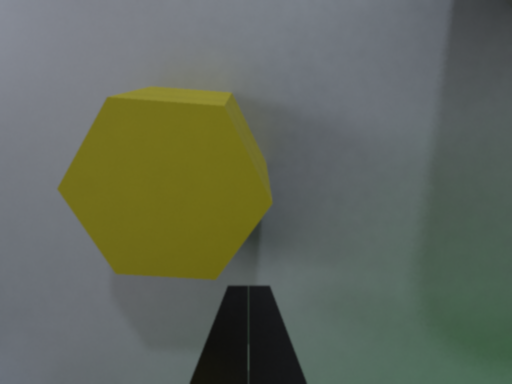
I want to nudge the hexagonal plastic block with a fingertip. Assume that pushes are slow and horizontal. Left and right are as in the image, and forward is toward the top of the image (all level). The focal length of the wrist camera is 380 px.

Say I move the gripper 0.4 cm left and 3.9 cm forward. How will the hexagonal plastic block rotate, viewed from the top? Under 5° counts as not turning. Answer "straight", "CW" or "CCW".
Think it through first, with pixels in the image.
The push goes from (248, 296) to (235, 190).
In the image, it goes mostly up.
The center of mass is at (180, 173).
The push's line passes right of the center of mass.
Pushing up, right of the center of mass, turns it counterclockwise.
Answer: CCW

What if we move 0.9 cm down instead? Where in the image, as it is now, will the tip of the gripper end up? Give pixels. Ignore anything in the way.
(248, 282)

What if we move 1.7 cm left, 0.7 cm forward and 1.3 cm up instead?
(194, 300)

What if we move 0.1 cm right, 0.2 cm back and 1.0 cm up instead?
(253, 320)
